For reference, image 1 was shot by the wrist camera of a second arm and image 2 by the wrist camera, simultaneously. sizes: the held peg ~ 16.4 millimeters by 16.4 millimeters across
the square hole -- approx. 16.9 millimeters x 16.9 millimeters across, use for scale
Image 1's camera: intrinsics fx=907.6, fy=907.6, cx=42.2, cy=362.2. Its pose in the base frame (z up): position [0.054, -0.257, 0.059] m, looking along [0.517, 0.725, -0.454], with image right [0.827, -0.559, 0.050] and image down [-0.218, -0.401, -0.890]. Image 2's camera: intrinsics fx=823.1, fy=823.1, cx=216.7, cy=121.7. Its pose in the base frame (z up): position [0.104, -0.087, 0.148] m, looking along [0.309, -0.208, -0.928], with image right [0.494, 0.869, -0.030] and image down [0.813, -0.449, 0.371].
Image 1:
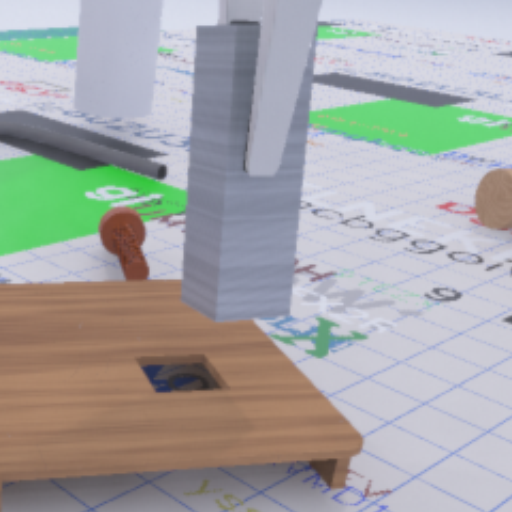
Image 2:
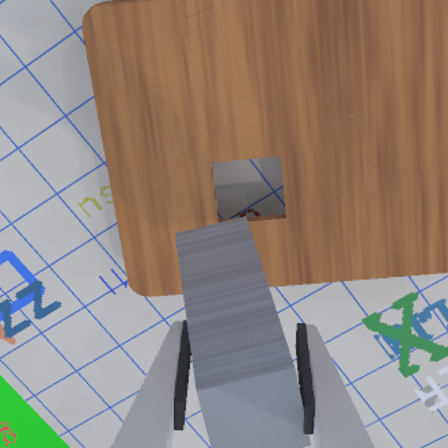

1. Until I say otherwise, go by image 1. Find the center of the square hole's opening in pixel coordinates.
[181, 372]

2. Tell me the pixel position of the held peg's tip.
[233, 308]

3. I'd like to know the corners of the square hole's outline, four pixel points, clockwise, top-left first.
[134, 357], [203, 354], [230, 388], [156, 392]

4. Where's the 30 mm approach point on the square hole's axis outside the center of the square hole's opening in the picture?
[198, 244]

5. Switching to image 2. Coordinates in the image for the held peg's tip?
[217, 256]

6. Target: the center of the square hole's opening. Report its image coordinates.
[249, 190]

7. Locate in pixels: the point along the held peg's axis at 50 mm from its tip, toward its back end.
[250, 400]

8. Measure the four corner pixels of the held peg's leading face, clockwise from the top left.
[174, 233], [246, 216], [259, 278], [190, 294]

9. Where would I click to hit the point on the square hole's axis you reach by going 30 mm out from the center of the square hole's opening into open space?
[249, 254]

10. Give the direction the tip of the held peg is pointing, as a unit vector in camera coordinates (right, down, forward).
[-0.11, -0.34, 0.93]

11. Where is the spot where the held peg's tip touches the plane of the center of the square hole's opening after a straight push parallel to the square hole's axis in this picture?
[220, 216]

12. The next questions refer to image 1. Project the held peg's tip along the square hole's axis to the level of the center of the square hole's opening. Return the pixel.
[221, 388]

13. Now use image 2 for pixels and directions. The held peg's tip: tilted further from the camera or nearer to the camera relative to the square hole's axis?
Further

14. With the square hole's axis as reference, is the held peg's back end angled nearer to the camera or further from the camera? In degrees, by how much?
Nearer, 2°

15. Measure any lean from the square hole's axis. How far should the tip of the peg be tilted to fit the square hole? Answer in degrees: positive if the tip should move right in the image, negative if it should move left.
+8°

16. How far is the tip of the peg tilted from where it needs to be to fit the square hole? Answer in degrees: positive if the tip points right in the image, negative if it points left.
-8°

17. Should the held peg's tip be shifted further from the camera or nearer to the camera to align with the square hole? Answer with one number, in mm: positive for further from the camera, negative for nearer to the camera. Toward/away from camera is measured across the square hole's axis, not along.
-7.3

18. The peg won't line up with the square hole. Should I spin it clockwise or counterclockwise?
Spin it 5° clockwise.

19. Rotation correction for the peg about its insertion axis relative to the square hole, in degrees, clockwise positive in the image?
+5

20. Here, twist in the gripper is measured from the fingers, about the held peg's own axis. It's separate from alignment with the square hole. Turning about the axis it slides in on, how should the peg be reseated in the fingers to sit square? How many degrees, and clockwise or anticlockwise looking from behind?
12 degrees clockwise

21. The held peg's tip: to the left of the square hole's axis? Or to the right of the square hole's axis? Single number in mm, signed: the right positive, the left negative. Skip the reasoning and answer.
-6.9

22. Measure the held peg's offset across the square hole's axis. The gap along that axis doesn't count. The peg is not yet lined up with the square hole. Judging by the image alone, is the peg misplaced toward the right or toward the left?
Toward the left
